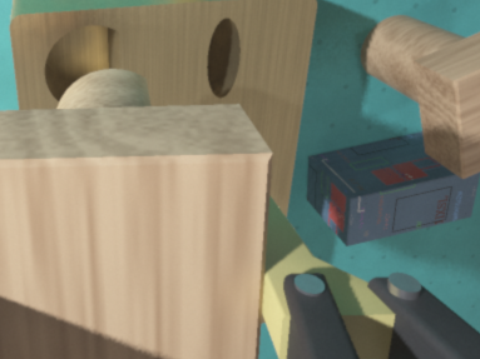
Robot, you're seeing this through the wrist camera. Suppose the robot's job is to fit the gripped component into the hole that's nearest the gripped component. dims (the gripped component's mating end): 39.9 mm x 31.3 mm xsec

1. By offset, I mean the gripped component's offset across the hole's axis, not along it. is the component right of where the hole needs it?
yes

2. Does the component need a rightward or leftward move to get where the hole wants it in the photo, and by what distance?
Leftward, 1.1 mm

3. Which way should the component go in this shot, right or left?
It should go left.

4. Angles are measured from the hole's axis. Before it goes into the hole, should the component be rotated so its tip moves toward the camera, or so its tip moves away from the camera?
It should be rotated so its tip moves toward the camera.

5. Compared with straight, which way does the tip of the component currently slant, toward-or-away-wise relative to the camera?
Away from the camera

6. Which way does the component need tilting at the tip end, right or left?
Left

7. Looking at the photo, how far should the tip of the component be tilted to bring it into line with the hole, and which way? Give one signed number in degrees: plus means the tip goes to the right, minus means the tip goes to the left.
-8.1°

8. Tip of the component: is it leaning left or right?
Right.
